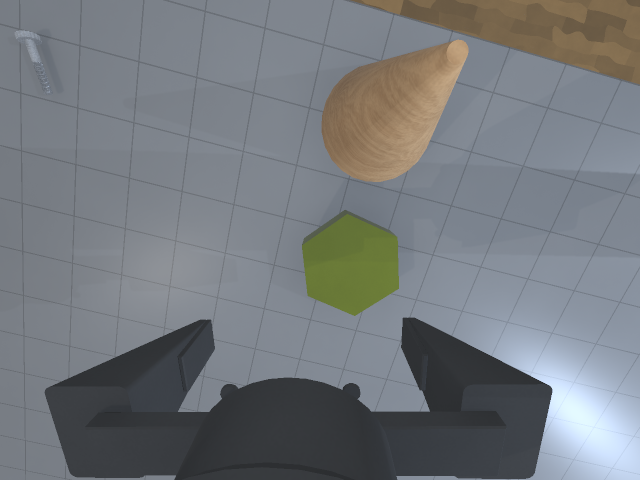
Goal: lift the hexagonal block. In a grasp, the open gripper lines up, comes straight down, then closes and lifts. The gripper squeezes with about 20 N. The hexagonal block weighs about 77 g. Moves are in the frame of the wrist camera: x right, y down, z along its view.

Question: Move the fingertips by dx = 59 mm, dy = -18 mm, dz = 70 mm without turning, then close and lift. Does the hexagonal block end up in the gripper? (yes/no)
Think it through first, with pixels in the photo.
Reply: Open fingertips: (325, 279) and (451, 277)
Their height above the table: 9 mm
Way in: a finger hits the hexagonal block at (325, 297).
Answer: no

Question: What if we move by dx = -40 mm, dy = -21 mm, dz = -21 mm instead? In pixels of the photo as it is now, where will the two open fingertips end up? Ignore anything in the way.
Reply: (103, 303) and (323, 300)

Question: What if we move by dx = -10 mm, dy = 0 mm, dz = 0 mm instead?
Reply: (193, 333) and (381, 332)
